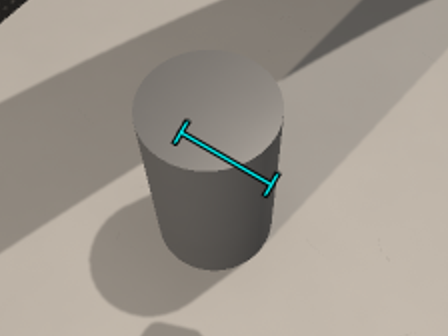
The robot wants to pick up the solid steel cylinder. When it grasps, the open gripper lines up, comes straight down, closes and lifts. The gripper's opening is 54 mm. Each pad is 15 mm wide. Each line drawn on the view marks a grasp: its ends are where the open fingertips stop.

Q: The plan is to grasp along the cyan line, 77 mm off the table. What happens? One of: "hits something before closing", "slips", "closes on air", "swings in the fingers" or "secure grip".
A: hits something before closing
